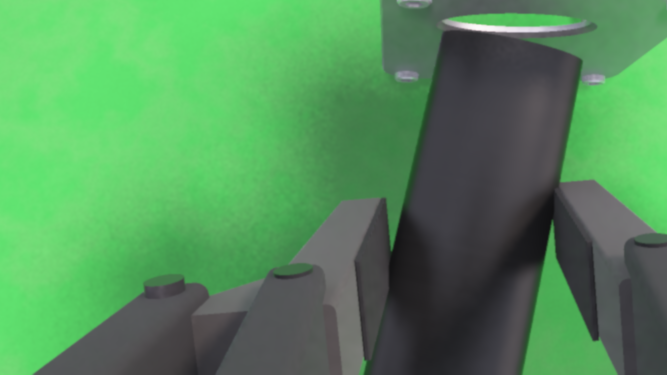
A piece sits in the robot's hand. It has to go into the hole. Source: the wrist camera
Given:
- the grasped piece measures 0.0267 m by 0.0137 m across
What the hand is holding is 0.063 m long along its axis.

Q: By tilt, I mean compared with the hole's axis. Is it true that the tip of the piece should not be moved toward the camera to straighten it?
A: No
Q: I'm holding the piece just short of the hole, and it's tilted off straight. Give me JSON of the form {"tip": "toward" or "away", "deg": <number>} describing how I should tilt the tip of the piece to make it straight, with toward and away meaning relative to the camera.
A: {"tip": "toward", "deg": 2}
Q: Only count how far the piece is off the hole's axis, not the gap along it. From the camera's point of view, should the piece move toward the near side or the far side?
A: Toward the near side.
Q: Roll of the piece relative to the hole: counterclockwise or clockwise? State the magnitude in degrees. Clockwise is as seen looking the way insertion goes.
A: counterclockwise, 6°
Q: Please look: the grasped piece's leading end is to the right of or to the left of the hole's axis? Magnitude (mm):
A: left, 0.9 mm
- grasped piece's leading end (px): (512, 48)
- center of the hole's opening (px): (517, 26)
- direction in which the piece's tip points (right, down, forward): [0.21, -0.96, 0.19]
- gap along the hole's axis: 3.0 mm
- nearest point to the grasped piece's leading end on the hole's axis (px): (517, 42)
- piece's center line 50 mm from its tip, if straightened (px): (515, 327)
